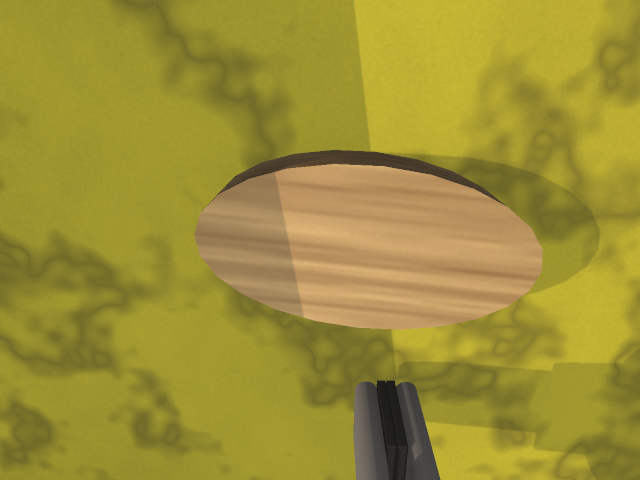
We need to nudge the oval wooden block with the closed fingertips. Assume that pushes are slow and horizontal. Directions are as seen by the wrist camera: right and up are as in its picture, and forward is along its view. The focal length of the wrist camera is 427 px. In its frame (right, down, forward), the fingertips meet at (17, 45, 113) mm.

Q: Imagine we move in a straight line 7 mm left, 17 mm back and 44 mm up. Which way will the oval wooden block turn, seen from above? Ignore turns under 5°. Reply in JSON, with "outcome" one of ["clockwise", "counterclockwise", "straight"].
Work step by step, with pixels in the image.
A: The push goes from (383, 410) to (362, 245).
In the image, it goes mostly up.
The center of mass is at (366, 239).
The push's line passes through the center of mass.
Pushing up, through the center of mass, slides it with almost no turn.
Answer: {"outcome": "straight"}
